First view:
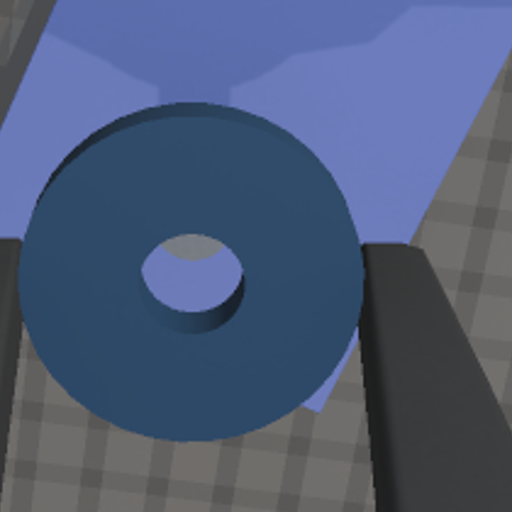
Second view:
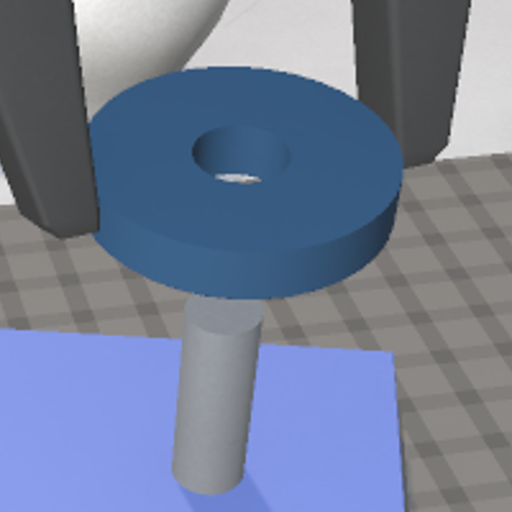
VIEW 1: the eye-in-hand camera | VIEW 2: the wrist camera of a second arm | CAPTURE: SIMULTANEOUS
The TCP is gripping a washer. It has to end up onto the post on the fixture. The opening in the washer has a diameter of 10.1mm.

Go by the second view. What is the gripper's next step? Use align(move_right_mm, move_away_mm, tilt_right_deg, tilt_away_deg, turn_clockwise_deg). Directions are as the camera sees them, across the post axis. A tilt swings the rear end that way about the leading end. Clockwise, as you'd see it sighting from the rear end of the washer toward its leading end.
align(-0.1, 0.1, 0, 0, 0)
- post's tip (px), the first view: (193, 222)
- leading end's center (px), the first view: (192, 264)
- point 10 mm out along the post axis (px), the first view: (192, 251)
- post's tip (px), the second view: (224, 309)
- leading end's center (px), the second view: (236, 202)
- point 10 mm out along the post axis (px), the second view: (231, 236)
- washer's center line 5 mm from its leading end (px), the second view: (240, 162)
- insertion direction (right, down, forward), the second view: [0.01, 0.69, 0.72]
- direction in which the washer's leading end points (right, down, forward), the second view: [0.00, 0.69, 0.72]
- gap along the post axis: 14.4 mm
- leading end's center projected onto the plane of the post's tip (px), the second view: (225, 310)
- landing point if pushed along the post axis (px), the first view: (192, 221)
